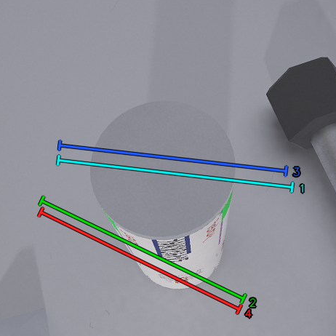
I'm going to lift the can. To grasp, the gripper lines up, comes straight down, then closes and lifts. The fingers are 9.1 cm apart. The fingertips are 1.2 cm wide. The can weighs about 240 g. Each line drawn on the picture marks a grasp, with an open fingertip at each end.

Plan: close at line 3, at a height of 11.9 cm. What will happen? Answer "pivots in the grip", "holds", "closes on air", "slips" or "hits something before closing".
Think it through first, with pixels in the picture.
Open fingertips: [59, 145] and [285, 171]
Way in: clear.
The fingers overlap it by 1.5 cm from their tips.
Width at the pads: 5.1 cm
Once gripped, the pads press on it about 5° from head-on.
Weight: about 240 g
Center of mass: [172, 214], 0.9 cm horizontally from the middle of where it's gripped
The pads can hold that.
Answer: holds
